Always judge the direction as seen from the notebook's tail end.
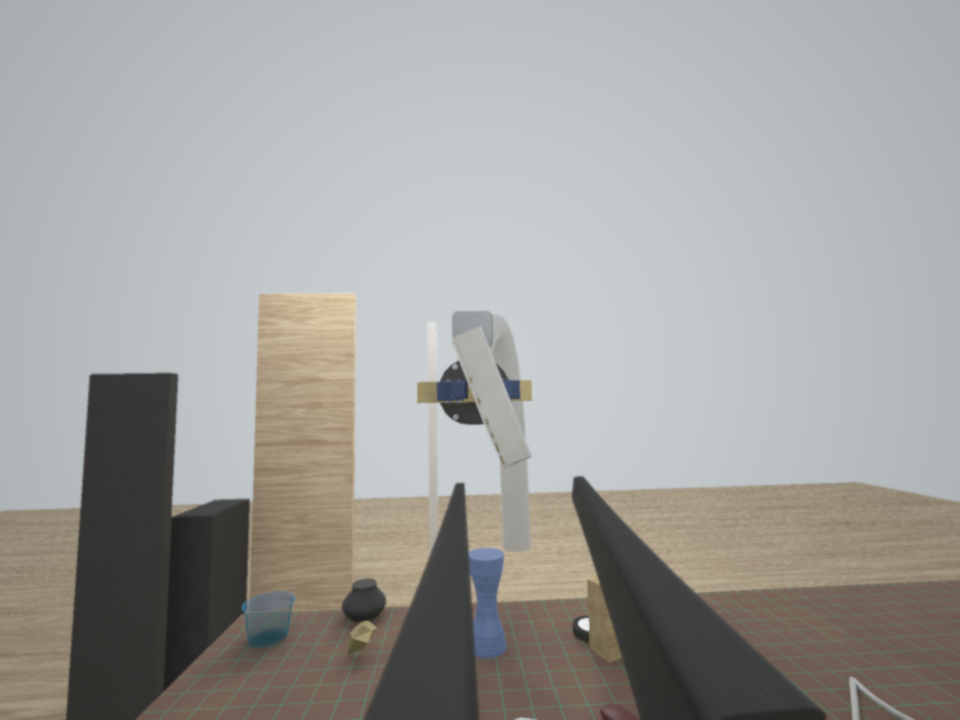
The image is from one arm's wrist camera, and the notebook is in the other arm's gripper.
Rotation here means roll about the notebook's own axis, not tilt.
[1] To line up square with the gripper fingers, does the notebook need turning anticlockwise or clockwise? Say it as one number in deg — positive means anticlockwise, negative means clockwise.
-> 20.6
